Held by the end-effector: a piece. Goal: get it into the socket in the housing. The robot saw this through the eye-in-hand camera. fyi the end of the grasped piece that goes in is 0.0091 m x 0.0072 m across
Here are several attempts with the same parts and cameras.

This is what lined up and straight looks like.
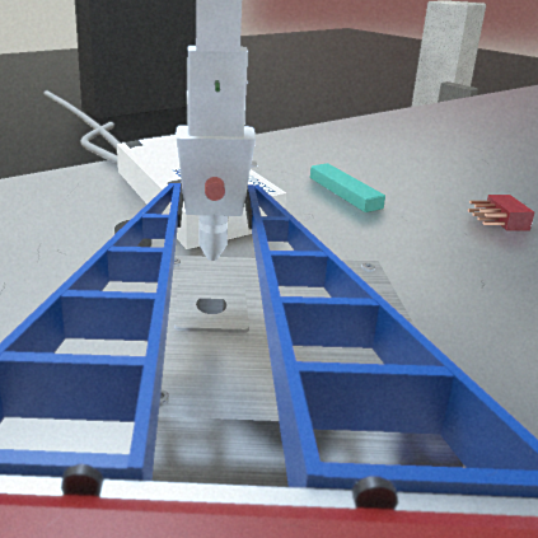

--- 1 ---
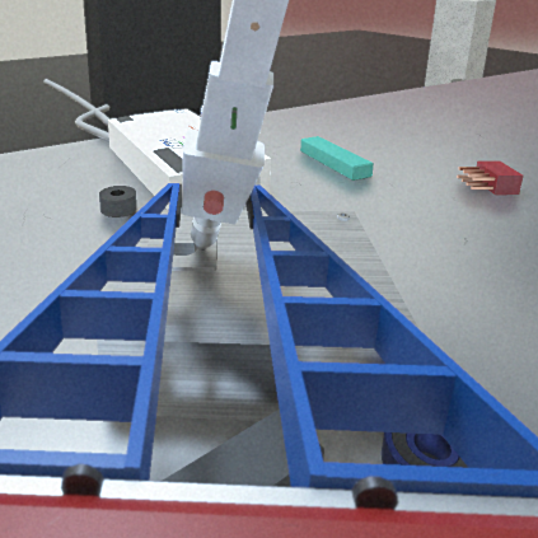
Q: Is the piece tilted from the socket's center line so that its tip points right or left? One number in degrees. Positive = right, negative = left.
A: -9

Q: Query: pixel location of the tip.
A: (201, 246)
